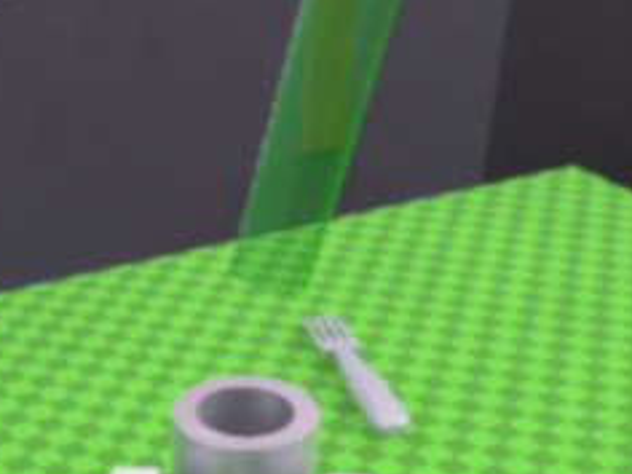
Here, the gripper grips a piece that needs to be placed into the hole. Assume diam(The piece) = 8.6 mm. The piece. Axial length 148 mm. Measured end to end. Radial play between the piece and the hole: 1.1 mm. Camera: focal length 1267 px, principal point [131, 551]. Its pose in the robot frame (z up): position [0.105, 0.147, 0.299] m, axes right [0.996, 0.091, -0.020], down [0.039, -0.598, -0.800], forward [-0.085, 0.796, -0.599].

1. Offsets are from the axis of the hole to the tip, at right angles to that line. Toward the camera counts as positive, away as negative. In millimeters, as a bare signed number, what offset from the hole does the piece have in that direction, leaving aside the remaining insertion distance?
-5.6

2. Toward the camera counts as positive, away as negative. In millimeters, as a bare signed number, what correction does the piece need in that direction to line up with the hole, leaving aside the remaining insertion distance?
5.6

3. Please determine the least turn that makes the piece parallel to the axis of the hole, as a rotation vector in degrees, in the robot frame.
[7, -13, 0]

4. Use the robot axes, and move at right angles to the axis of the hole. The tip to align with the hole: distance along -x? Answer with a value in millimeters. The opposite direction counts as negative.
1.9

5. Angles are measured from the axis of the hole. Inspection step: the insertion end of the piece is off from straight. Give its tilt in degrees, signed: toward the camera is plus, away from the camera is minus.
7.7°

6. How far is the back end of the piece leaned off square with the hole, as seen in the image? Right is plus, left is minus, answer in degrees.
13.3°

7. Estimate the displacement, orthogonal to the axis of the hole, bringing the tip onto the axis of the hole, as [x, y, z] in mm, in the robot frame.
[-1.9, -5.6, 0.0]

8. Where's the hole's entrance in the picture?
[245, 411]

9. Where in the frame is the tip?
[268, 279]

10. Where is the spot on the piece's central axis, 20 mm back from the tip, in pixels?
[325, 83]

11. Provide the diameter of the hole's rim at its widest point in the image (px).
100 px

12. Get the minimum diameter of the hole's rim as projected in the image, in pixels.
50 px

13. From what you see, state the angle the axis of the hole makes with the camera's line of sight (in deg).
59.9°

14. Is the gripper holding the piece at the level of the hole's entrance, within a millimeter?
no

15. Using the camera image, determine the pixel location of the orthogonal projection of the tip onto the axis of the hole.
[249, 302]

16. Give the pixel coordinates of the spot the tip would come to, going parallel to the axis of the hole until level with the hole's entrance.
[263, 386]
